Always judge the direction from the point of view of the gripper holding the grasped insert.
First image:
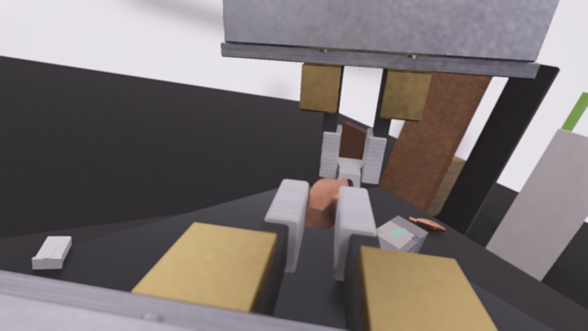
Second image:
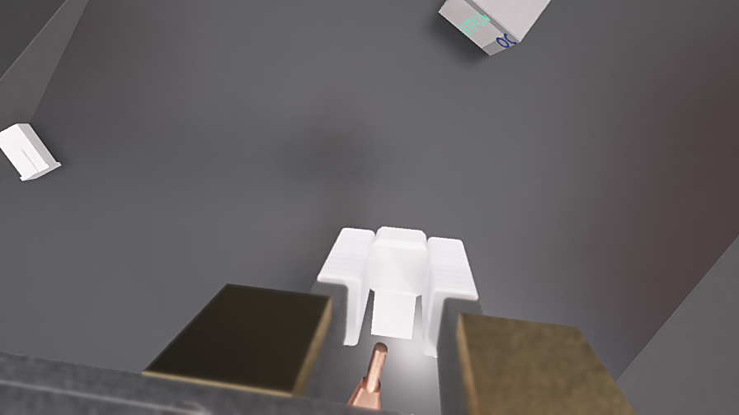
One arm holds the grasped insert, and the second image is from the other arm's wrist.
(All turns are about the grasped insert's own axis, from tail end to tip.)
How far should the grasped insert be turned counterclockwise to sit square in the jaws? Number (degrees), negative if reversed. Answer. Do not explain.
1
